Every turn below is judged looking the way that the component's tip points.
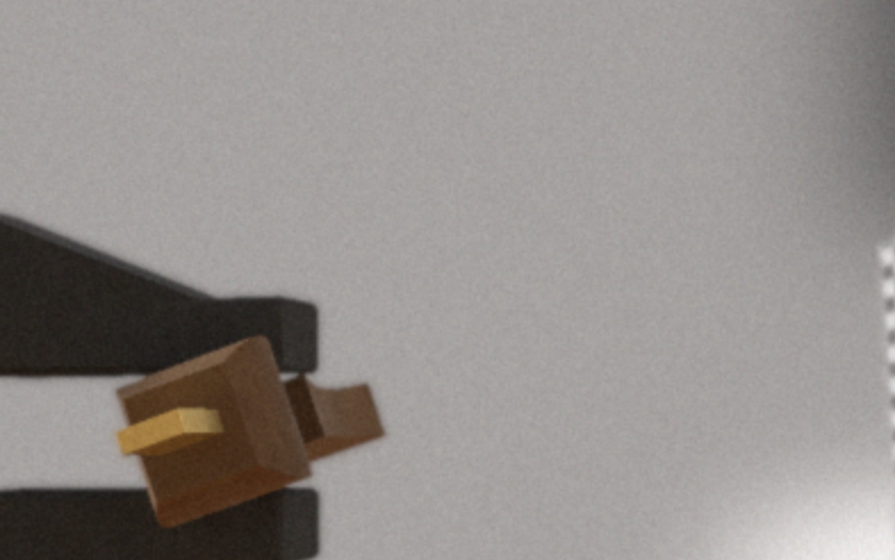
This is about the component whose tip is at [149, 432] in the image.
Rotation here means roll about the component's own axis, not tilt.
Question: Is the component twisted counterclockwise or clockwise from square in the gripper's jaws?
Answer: Clockwise
